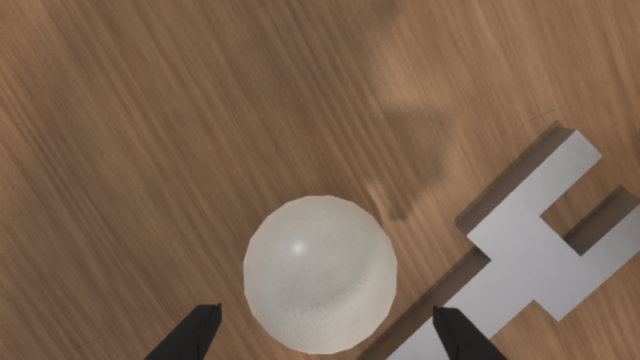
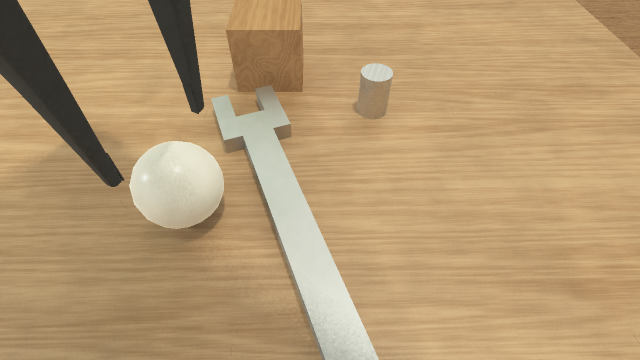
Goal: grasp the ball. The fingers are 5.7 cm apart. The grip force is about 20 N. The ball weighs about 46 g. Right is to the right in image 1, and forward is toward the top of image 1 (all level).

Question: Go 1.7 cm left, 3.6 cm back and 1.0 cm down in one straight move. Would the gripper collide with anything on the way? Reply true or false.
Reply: false
